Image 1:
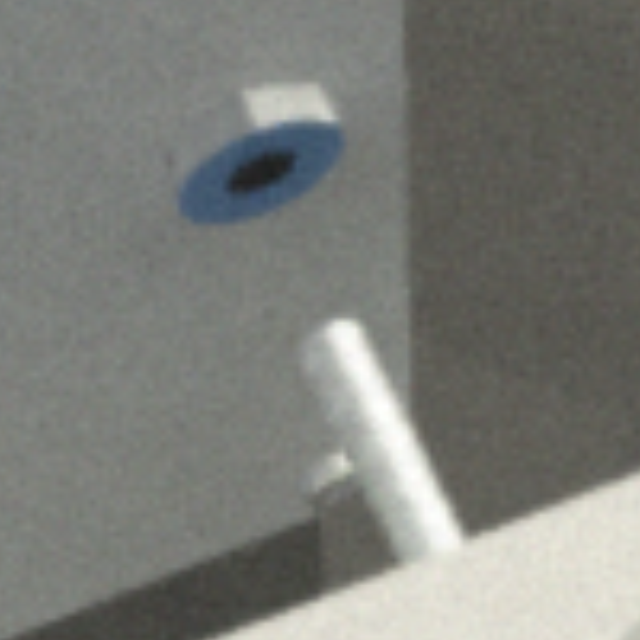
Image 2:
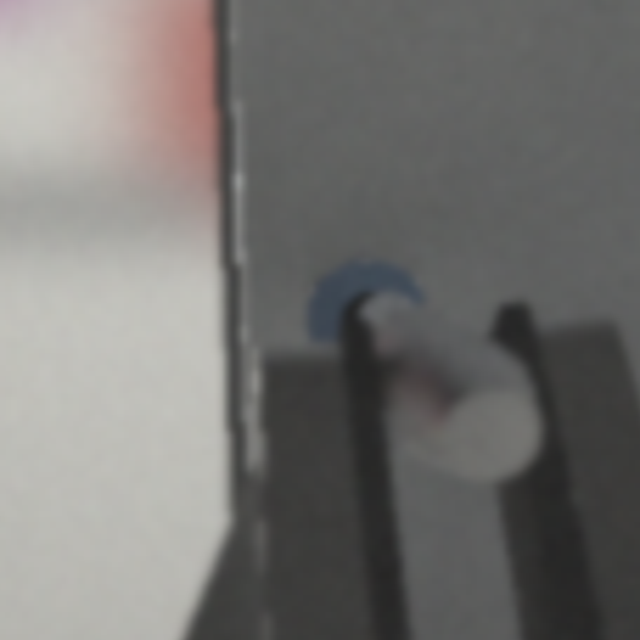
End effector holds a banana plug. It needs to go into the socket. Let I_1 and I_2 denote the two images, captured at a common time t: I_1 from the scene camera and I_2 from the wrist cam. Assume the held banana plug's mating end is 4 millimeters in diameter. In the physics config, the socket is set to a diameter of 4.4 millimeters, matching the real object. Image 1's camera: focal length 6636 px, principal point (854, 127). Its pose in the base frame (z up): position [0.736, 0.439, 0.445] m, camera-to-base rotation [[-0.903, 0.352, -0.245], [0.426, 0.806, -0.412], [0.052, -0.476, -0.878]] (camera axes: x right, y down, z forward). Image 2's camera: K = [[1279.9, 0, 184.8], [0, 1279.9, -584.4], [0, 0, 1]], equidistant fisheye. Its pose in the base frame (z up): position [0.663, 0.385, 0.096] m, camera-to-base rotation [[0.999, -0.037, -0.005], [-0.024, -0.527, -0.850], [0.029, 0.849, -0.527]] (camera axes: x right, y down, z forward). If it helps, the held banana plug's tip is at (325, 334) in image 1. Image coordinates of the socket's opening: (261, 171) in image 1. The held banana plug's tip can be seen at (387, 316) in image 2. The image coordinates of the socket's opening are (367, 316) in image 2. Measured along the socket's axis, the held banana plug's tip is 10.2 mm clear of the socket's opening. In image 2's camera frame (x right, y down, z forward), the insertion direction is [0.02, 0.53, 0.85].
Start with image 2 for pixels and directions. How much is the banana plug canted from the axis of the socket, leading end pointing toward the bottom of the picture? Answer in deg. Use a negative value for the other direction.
0

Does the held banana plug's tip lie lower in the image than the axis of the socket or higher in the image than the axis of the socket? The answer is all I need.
Higher

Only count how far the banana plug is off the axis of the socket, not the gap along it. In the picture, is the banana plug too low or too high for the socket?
It's too high in the picture.

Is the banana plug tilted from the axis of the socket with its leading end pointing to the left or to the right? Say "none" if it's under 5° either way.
none
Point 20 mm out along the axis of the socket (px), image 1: (402, 464)
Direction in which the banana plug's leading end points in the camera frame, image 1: [-0.43, -0.80, 0.42]
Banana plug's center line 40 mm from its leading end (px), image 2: (488, 434)
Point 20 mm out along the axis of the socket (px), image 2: (399, 355)
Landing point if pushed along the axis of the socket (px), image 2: (371, 299)
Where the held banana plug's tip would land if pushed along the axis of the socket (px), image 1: (254, 187)
